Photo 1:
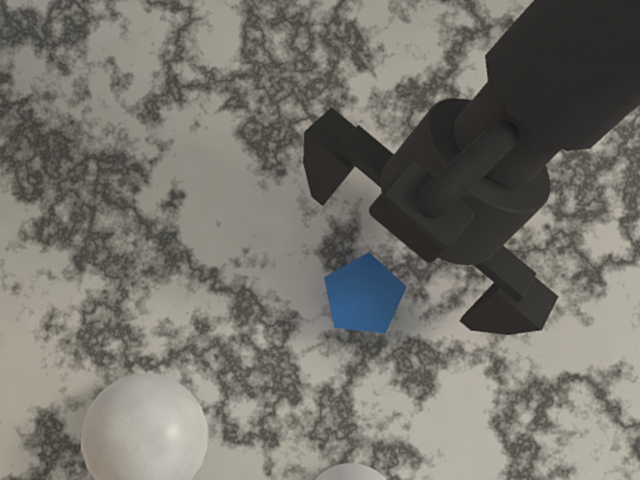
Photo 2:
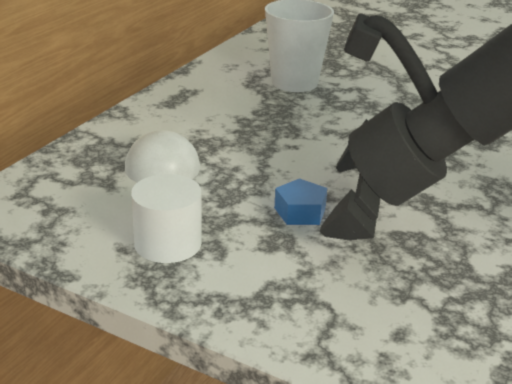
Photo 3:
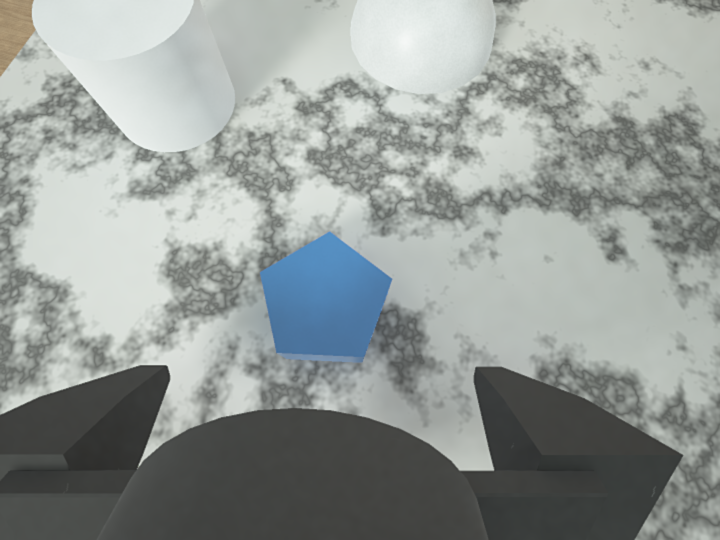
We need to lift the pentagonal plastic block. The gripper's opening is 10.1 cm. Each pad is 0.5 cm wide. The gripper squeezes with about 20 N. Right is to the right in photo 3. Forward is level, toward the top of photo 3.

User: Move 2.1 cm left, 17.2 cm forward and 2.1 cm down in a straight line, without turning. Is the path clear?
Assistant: No
